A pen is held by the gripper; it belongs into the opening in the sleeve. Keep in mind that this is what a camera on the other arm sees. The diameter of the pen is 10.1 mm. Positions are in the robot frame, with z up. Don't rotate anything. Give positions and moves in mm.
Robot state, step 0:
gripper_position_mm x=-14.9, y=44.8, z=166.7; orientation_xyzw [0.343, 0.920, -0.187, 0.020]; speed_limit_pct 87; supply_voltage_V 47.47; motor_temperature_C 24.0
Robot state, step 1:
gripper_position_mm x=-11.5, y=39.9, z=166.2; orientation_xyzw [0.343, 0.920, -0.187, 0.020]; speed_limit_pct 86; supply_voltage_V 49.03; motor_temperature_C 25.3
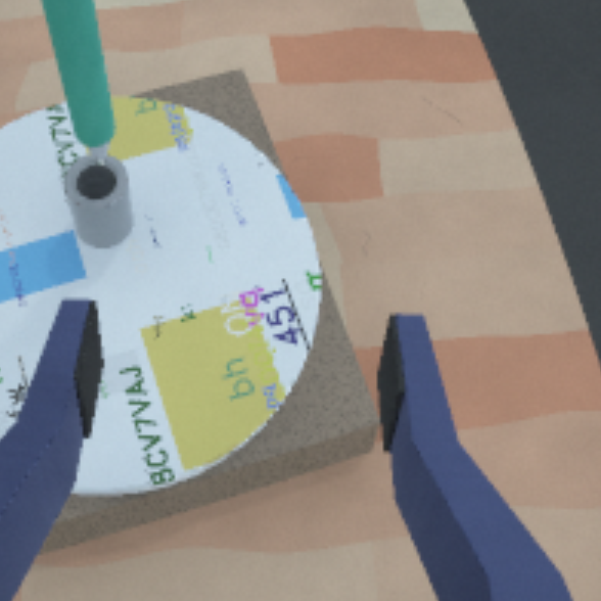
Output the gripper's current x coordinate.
-11.5 mm

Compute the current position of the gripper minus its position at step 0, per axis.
x=3.4, y=-4.9, z=-0.5
